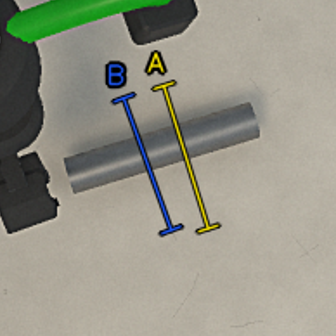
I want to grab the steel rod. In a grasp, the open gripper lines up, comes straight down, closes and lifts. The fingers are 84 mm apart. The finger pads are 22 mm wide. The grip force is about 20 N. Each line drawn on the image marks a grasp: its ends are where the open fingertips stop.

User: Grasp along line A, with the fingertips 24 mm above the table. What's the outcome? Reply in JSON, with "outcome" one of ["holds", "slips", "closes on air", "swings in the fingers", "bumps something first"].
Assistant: {"outcome": "closes on air"}
